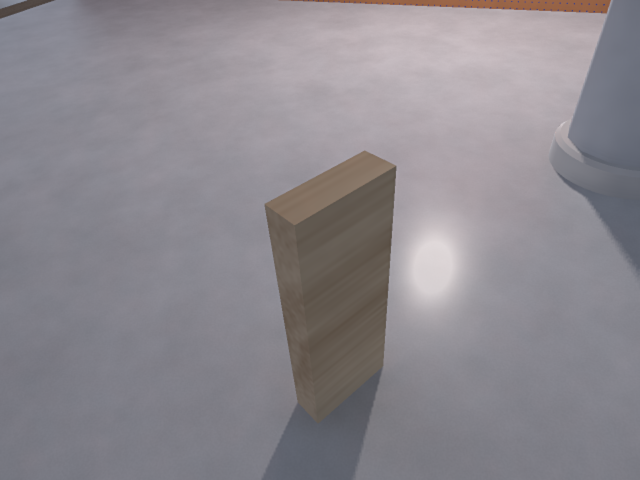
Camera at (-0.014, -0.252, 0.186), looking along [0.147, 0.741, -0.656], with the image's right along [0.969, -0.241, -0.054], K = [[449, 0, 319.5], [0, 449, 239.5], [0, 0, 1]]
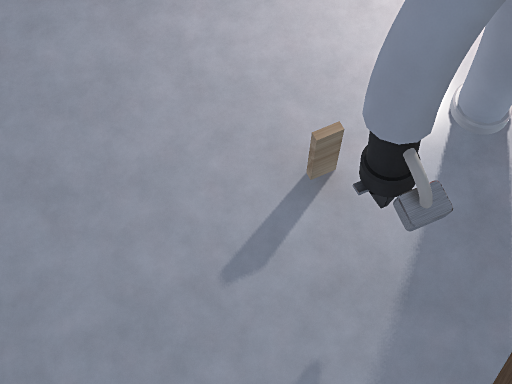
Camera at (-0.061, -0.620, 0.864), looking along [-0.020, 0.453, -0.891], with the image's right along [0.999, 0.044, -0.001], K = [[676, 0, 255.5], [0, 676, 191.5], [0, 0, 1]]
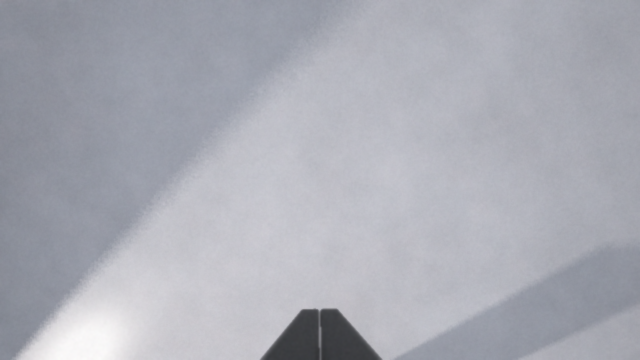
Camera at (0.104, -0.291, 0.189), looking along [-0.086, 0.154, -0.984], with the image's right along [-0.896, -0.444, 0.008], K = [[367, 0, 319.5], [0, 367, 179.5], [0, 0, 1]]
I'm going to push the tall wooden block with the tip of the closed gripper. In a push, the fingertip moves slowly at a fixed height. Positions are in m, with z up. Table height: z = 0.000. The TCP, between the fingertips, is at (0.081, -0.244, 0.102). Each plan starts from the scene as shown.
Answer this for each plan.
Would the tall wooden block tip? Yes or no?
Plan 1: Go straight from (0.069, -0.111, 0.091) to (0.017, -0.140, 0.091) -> Yes
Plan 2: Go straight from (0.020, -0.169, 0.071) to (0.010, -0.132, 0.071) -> Yes
